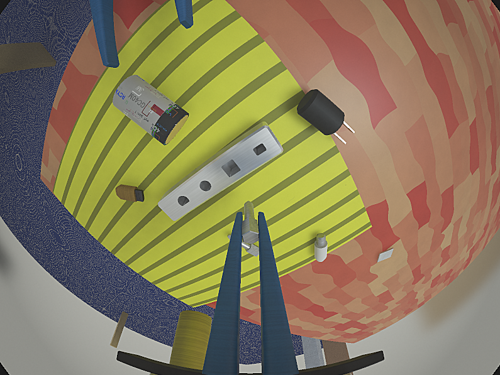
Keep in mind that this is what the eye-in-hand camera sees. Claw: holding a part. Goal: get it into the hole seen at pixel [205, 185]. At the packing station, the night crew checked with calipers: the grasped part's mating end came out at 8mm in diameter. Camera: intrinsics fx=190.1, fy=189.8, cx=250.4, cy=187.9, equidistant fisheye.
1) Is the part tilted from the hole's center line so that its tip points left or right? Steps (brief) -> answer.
Tip at (248, 202)
30 mm back along its center line: (249, 224)
If it were straight, that would be at (247, 224)
The difference has a component of 1.8 px right
At about 1.33 px/mm, that's 1.8 / 1.33 = 1.4 mm
Its back end leans asin(1.4 / 30) = 3° that way, so its tip points left
Final answer: left
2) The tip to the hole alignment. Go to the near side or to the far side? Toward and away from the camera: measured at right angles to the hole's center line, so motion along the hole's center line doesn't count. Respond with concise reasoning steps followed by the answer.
Tip at (248, 202), hole at (205, 185)
Gap along the axis ≈ 3.4 mm
Pushed straight in, it lands at (248, 200)
Its miss has a component of 5.2 px to the far side
Scale that way ≈ 0.98 px/mm
Offset = 5.2 / 0.98 = 5.3 mm
Final answer: near side
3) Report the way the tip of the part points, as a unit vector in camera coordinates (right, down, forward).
[-0.05, -0.48, 0.87]
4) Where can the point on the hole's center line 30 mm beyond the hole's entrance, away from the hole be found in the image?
(197, 205)
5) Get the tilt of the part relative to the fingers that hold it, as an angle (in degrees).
10°
